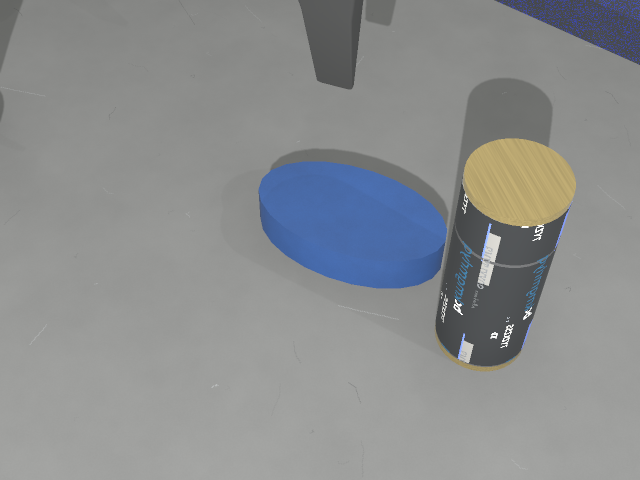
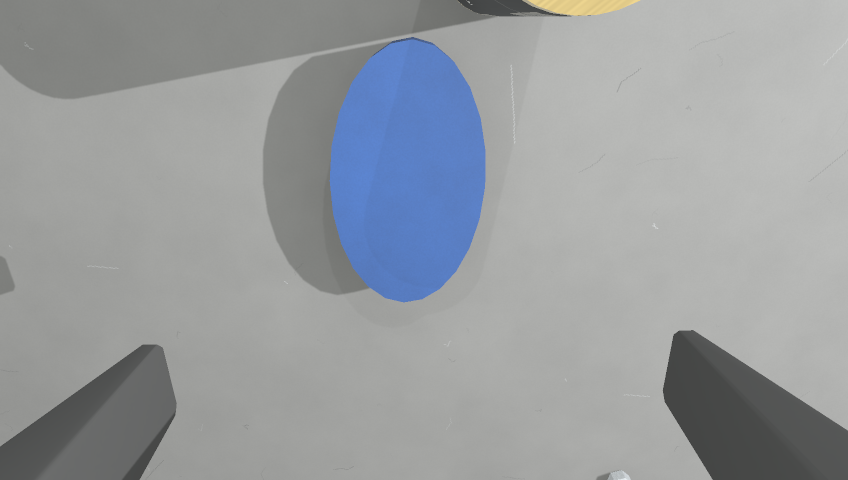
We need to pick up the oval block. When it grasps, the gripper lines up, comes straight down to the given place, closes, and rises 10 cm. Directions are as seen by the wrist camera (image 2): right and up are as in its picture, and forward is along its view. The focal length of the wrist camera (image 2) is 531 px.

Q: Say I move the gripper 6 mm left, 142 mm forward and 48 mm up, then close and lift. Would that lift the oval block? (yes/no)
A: yes

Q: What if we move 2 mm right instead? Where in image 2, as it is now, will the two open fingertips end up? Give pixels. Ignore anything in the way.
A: (182, 376) and (679, 363)

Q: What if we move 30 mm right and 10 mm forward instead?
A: (331, 364) and (783, 352)

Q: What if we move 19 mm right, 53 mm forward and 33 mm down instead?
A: (319, 441) and (650, 431)

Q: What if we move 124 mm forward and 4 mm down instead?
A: (308, 311) and (536, 305)

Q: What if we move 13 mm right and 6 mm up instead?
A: (236, 346) and (733, 333)

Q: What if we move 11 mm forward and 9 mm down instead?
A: (193, 407) and (645, 394)

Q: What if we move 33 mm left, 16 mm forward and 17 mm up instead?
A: (57, 285) and (492, 274)

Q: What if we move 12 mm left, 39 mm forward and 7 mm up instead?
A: (193, 312) and (557, 303)
